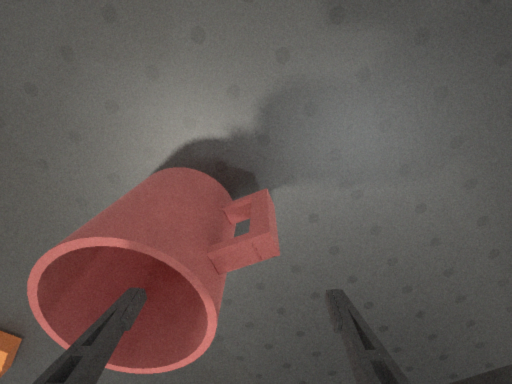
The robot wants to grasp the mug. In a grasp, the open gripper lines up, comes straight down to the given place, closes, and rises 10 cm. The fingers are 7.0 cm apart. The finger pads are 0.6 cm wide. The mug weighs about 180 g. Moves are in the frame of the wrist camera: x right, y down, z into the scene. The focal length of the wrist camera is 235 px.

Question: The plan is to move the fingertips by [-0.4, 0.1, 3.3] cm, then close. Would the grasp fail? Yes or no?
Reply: No

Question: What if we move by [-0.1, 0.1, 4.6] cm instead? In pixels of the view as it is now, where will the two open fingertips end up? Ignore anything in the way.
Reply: [180, 261] and [299, 262]

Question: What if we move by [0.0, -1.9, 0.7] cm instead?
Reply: [153, 240] and [320, 241]

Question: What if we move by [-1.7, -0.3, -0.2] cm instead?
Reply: [100, 286] and [282, 287]

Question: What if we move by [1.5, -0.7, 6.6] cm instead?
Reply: [214, 240] and [319, 241]
